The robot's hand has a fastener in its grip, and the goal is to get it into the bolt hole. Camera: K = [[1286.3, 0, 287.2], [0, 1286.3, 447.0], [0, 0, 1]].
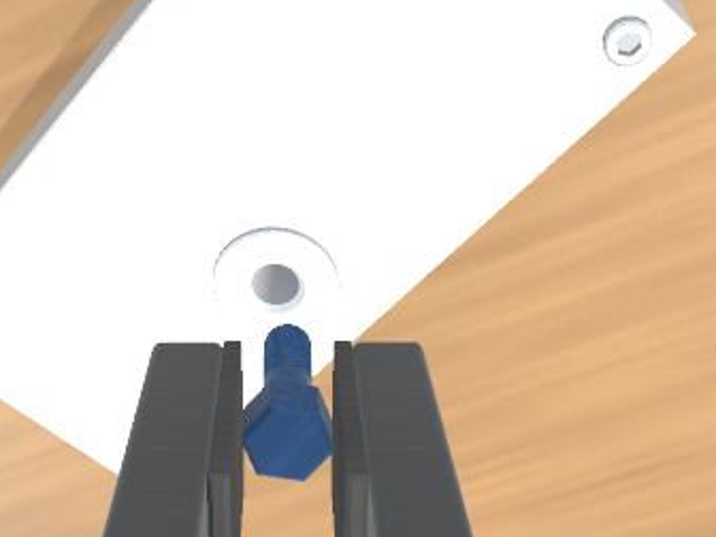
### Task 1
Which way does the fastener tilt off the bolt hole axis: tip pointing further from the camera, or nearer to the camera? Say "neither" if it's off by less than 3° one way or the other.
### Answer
further

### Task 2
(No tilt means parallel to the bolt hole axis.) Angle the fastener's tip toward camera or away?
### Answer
toward

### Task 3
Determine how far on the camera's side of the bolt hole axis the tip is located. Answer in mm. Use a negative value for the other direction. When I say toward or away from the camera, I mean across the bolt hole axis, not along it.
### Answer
-0.1

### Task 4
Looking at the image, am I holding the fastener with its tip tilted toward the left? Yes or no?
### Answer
Yes
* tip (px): (287, 344)
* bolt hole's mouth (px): (274, 288)
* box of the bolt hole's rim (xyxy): [250, 267, 298, 308]
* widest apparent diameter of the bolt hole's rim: 48 px
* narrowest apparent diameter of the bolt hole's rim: 41 px
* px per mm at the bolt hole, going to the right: 7.5
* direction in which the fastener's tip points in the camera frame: [0.00, -0.53, 0.85]
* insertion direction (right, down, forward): [0.07, -0.64, 0.77]
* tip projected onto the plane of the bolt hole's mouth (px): (293, 291)
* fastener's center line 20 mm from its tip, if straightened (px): (275, 445)
